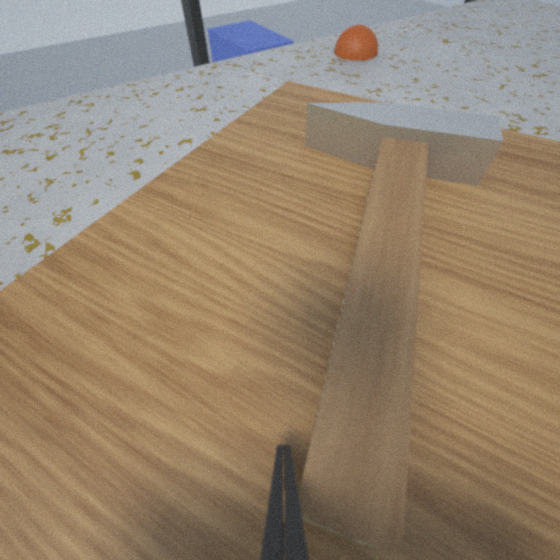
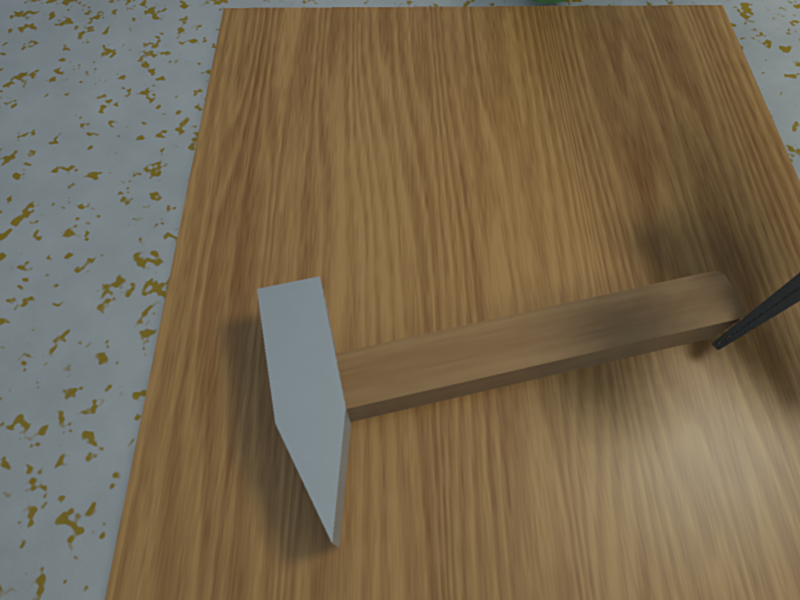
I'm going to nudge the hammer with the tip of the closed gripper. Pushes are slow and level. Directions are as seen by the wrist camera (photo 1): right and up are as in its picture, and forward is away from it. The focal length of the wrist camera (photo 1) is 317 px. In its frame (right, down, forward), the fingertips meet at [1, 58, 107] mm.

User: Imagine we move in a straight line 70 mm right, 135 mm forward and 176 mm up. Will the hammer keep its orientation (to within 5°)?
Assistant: No.

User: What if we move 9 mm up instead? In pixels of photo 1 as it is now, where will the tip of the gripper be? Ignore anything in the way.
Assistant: [283, 425]

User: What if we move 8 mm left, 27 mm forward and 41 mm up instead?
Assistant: [263, 319]
